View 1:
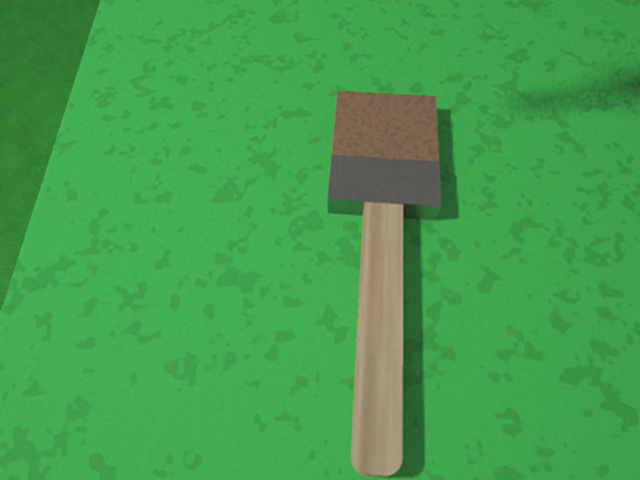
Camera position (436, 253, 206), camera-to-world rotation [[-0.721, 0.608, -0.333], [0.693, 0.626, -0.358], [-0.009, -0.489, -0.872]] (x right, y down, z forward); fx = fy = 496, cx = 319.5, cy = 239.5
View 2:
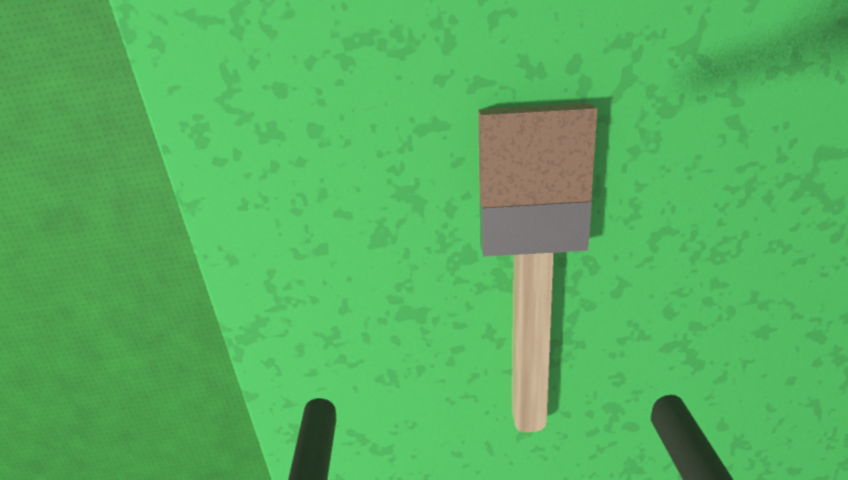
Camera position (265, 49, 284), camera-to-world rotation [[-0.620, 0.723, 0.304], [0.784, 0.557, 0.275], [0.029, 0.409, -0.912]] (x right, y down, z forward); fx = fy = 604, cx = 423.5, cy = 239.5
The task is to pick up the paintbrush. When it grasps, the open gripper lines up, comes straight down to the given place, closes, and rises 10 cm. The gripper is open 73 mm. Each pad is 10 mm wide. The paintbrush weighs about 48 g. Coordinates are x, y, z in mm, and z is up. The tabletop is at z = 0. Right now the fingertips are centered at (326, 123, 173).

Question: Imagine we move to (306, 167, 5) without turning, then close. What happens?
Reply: It's held firmly, and lifts cleanly.

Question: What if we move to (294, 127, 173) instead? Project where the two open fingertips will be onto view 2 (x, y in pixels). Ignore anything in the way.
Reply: (440, 327) and (772, 325)

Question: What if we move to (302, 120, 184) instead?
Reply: (390, 363) and (748, 361)

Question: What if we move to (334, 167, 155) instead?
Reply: (458, 462) and (713, 459)

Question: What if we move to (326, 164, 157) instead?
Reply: (468, 443) and (731, 439)
